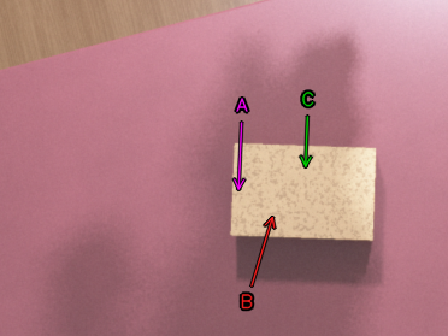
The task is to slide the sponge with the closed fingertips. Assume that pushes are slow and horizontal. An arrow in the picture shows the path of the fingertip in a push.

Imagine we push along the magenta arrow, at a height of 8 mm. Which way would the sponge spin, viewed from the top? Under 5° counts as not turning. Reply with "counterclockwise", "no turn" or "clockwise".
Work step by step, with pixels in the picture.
The push goes from (241, 122) to (238, 189).
In the picture, it goes mostly down.
The center of mass is at (304, 192).
The push's line passes left of the center of mass.
Pushing down, left of the center of mass, turns it counterclockwise.
Answer: counterclockwise
